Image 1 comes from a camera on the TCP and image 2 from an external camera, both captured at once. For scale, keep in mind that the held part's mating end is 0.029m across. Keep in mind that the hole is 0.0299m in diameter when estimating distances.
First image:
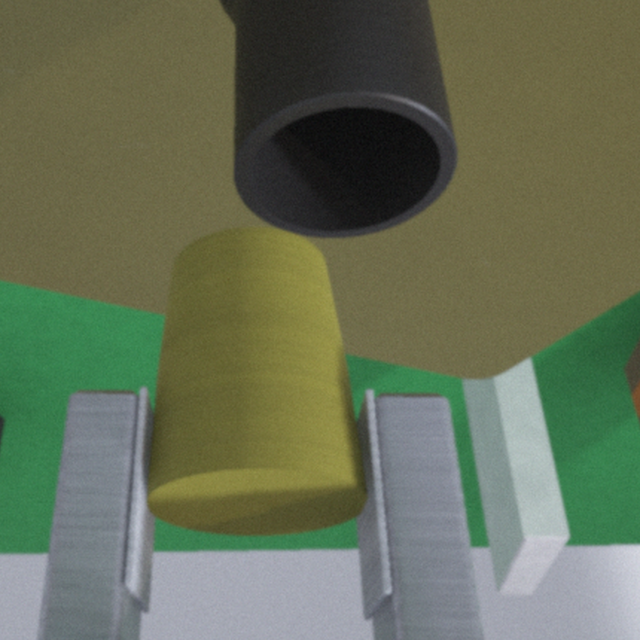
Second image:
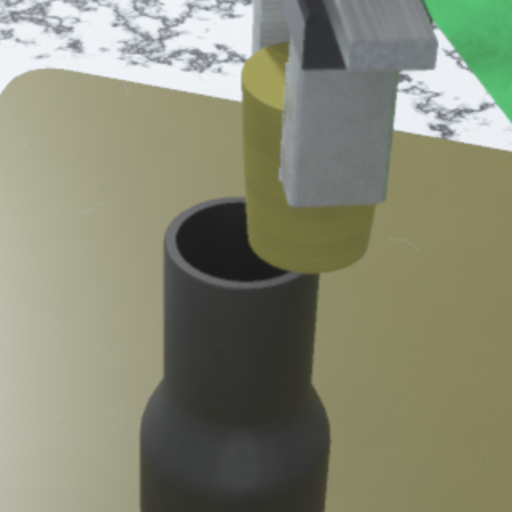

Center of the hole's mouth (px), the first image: [343, 175]
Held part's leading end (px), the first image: [248, 273]
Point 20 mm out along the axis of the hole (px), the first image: [352, 280]
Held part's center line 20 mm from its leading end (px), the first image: [252, 382]
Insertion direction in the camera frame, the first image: [0.04, -0.84, 0.54]
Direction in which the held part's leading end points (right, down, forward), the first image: [0.01, -0.84, 0.54]
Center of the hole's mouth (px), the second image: [243, 241]
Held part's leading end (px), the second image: [308, 238]
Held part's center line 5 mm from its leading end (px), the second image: [310, 218]
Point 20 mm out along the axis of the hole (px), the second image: [246, 165]
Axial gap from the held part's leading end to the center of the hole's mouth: 11 mm
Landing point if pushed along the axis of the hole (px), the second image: [306, 279]
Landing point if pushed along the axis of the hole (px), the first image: [248, 220]

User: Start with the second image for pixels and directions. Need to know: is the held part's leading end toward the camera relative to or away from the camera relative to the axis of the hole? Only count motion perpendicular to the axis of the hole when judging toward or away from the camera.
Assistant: Toward

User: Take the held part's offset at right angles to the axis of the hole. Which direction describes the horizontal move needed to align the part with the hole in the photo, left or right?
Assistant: Left

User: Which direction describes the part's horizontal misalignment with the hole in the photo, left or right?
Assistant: Right

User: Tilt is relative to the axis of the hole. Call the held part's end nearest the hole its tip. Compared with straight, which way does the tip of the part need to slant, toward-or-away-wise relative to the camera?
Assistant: Away from the camera

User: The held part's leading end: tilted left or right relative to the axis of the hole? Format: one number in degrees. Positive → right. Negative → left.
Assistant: 0
